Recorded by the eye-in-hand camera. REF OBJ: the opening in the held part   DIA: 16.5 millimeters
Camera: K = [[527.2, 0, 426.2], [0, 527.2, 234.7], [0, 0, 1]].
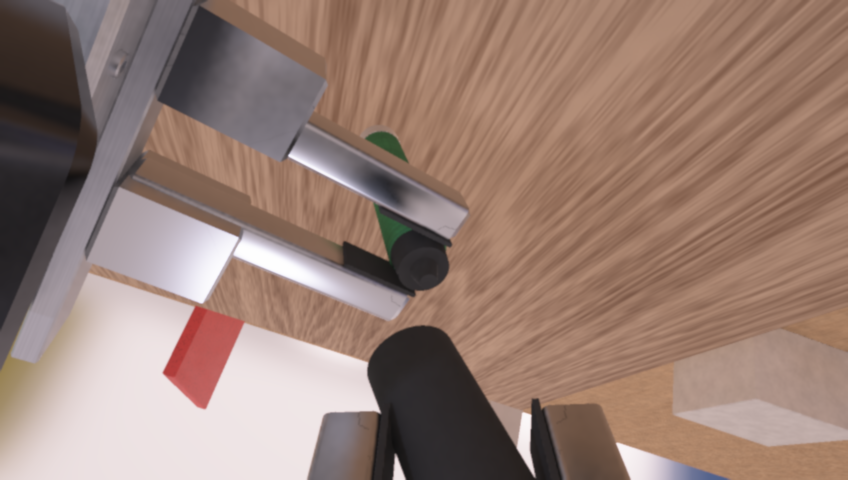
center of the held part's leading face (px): (410, 361)
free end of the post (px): (428, 281)
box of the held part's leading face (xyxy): [366, 324, 452, 395]
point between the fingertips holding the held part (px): (461, 426)
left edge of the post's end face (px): (419, 284)
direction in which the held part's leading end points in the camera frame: [-0.35, -0.48, 0.81]
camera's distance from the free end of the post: 13.4 cm
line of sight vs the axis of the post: 38°
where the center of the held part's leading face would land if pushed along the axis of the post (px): (390, 281)

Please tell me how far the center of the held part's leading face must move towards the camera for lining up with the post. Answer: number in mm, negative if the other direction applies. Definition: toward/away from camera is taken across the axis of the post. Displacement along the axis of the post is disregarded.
-3.7

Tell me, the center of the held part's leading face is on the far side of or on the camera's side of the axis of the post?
camera's side

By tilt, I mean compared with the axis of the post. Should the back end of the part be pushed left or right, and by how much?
Left, 8°

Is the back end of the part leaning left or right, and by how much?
Right, 8°
